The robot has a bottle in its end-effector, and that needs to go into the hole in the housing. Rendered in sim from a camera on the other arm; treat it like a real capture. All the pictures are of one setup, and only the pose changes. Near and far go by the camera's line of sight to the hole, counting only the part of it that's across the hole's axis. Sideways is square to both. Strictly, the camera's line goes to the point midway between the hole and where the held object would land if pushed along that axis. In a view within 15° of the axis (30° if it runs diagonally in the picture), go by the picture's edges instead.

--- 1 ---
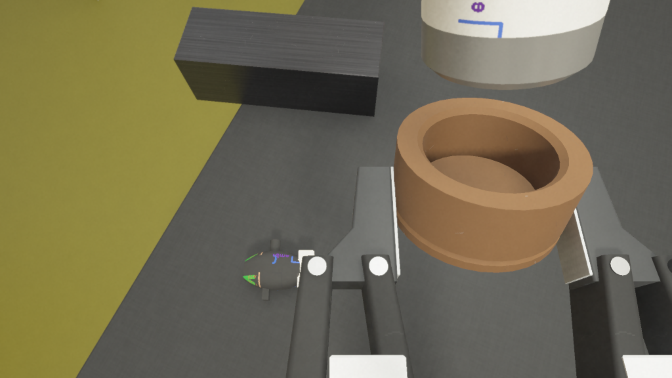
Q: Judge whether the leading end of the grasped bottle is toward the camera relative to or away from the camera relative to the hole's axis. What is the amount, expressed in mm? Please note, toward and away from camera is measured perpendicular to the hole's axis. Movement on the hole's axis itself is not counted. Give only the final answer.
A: 5.6 mm toward

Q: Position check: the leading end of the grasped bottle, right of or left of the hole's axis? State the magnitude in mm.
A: 2.9 mm left
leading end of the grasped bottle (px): (501, 60)
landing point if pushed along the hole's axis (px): (474, 153)
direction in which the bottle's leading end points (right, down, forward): [0.12, 0.79, 0.61]

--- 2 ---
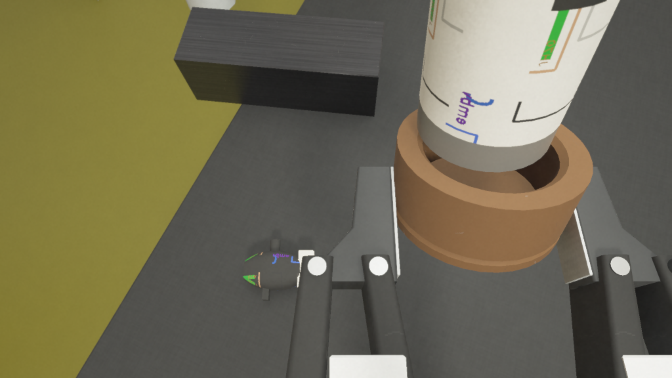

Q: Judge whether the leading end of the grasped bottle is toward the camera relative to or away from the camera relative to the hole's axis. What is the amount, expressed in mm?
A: 1.3 mm away

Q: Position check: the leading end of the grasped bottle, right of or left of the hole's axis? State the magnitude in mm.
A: 3.3 mm left
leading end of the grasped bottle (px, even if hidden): (480, 130)
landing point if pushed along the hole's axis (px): (478, 138)
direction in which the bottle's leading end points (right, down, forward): [0.06, 0.64, 0.77]

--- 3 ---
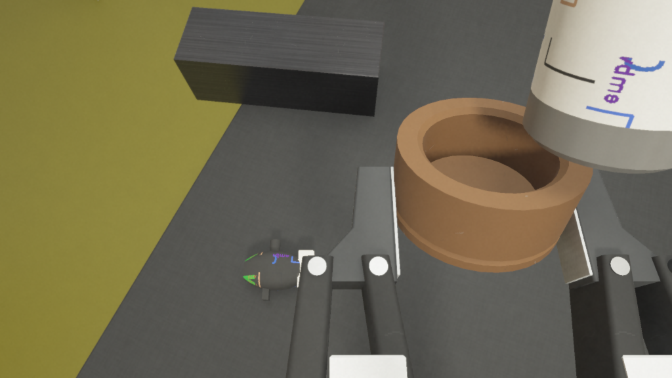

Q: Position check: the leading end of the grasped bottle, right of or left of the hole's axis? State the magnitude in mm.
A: 21.8 mm right
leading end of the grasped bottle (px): (599, 139)
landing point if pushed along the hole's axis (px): (583, 170)
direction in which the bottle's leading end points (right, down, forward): [0.02, 0.83, 0.56]
